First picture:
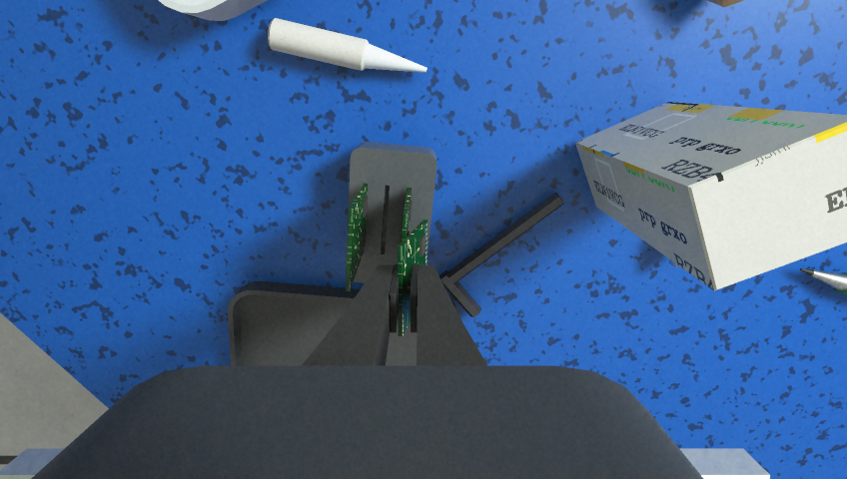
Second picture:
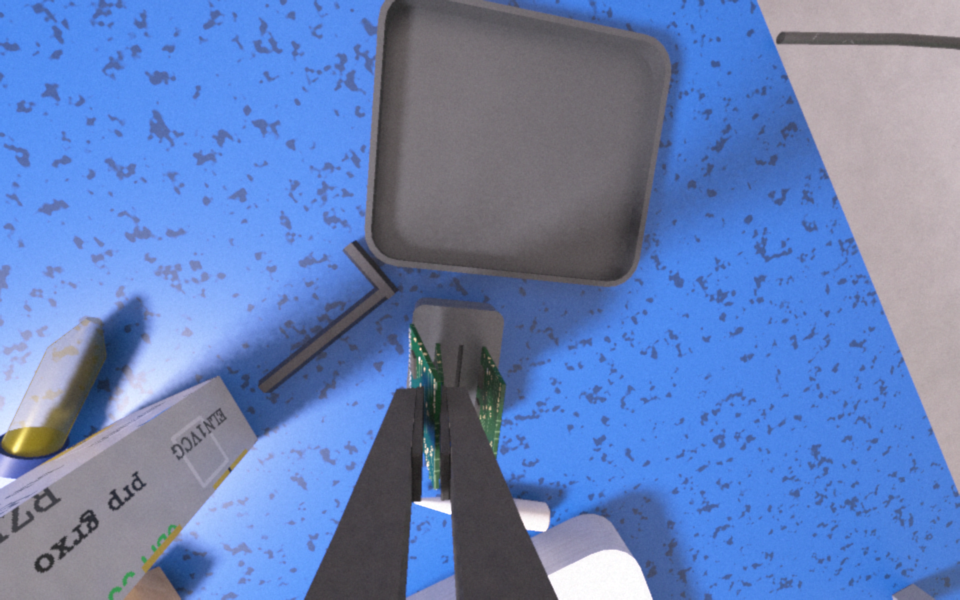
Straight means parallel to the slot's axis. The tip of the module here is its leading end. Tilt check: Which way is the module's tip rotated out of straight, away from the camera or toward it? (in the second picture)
The tip is rotated 6° toward the camera.
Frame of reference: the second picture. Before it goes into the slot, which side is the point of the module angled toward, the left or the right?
It's angled toward the left.
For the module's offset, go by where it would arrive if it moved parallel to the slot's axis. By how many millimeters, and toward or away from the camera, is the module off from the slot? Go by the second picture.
13 mm toward the camera.
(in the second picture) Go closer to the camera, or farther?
Farther.
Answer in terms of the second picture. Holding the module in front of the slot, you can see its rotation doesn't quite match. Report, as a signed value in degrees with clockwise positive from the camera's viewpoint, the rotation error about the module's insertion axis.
-5 degrees
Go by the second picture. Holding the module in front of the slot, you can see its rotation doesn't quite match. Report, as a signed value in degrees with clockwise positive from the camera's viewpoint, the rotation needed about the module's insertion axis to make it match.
+5 degrees
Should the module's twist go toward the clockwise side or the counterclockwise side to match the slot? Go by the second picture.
clockwise
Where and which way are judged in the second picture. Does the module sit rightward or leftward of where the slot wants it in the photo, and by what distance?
Leftward, 17 mm
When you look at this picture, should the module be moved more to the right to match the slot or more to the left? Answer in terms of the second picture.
right
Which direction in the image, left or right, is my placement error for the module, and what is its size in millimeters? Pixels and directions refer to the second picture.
Left, 17 mm
